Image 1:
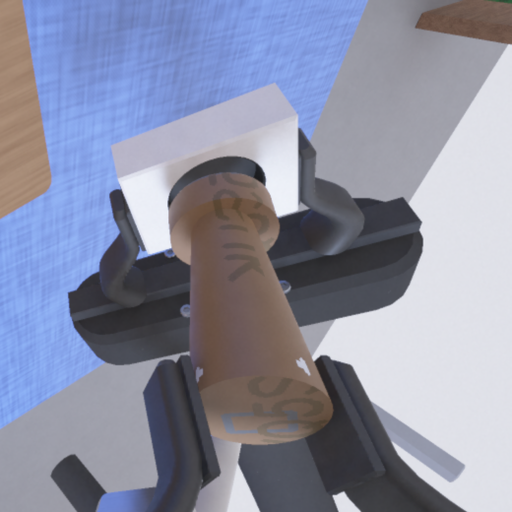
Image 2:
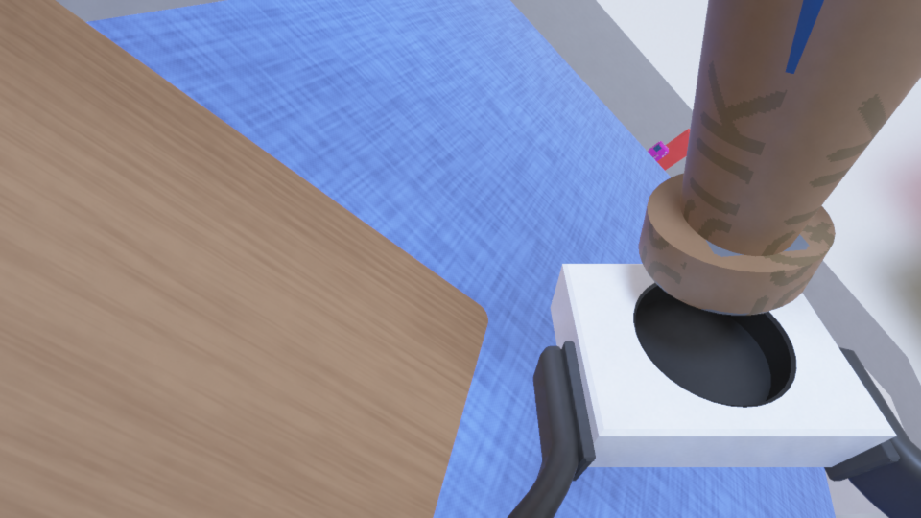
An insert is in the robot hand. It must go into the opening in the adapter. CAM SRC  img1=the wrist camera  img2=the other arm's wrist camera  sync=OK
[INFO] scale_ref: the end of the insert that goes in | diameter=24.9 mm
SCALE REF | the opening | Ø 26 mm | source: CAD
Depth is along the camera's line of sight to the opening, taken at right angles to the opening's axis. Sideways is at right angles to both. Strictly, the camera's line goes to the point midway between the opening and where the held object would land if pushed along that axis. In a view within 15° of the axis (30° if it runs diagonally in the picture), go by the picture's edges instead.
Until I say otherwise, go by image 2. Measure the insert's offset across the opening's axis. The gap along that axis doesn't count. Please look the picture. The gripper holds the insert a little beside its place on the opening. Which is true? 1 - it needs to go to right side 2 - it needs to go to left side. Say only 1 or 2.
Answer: 1
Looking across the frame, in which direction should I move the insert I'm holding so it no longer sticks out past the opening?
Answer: To the right.
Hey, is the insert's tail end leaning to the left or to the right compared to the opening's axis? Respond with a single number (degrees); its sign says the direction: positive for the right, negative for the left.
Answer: -8
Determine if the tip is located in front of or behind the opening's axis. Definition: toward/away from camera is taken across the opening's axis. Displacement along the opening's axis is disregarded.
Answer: behind
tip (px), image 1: [217, 209]
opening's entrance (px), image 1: [215, 195]
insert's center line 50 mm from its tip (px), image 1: [252, 388]
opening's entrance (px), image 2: [711, 334]
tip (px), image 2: [716, 260]
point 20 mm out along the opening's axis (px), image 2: [772, 259]
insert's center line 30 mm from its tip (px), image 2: [787, 82]
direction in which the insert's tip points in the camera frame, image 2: [0.13, 0.70, 0.70]
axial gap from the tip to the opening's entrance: 11.9 mm
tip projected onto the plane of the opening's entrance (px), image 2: [687, 302]
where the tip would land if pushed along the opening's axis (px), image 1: [205, 179]
